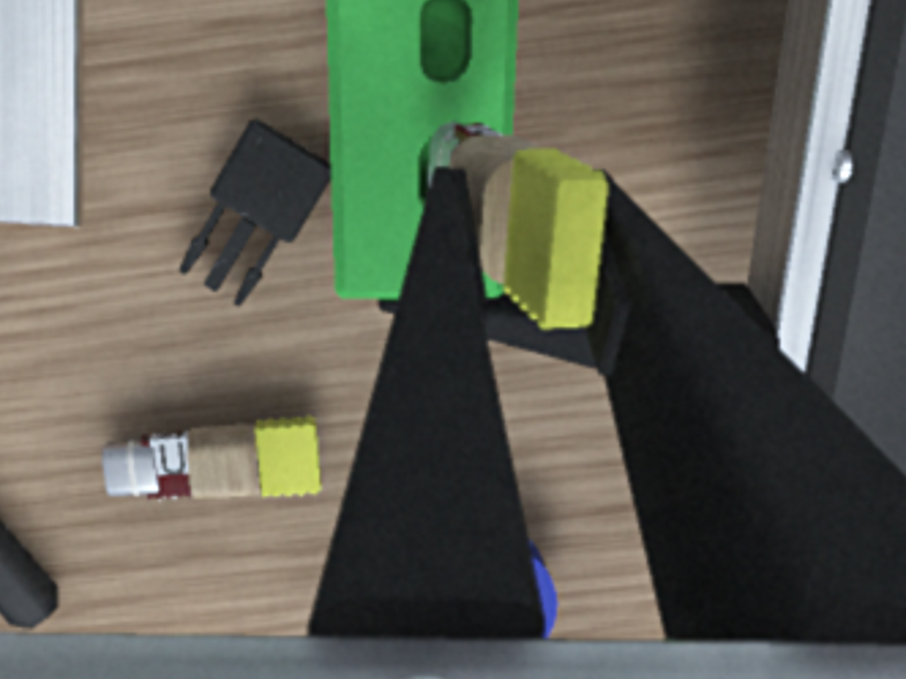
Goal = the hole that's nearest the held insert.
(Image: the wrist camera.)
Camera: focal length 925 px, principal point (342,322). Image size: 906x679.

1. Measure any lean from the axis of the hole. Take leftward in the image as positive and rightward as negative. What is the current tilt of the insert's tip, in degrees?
10.5°

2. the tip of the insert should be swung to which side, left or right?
right

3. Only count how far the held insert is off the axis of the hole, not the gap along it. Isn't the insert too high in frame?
Yes
